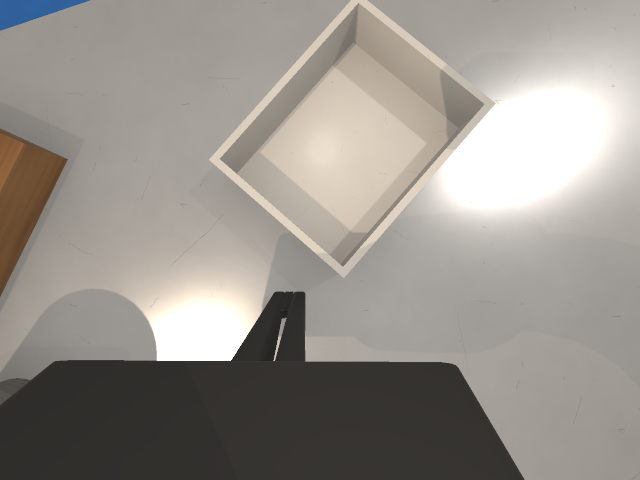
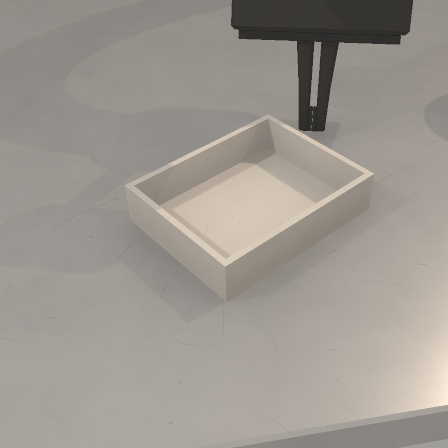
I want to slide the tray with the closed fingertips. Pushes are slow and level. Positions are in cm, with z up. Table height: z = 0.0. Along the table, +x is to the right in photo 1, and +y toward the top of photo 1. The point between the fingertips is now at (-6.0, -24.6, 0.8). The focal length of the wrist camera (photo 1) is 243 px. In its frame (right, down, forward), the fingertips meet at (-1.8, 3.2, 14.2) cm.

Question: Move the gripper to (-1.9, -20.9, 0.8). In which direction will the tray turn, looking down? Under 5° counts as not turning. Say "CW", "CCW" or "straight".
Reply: CCW
